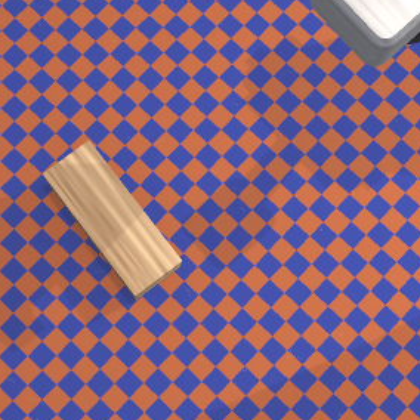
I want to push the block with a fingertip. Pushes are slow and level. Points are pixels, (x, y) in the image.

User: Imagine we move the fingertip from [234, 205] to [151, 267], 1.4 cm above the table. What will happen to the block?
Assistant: It slides, and turns clockwise by about 25° (seen from above).

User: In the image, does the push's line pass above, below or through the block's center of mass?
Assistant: Below it

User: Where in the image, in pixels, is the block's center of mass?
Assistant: [112, 221]

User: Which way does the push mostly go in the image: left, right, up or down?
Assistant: left
